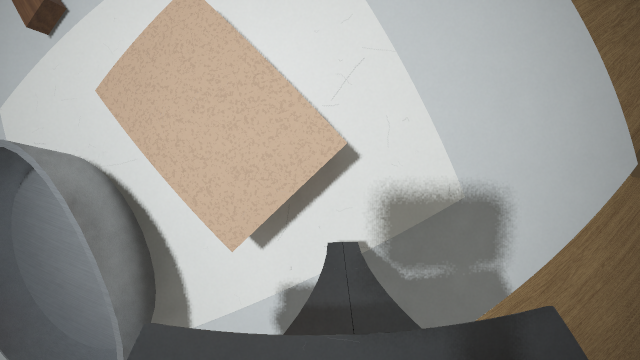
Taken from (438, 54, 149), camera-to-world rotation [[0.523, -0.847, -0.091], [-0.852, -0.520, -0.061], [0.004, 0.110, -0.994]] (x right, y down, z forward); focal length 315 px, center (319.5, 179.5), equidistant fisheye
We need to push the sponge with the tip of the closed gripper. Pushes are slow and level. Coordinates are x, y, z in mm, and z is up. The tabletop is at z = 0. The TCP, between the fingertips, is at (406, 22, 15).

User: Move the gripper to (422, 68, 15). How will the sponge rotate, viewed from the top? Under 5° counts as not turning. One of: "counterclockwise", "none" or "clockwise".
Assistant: none

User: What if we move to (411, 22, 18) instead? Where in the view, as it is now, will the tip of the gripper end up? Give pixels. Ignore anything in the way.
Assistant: (348, 237)

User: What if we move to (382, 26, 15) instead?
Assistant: (306, 283)
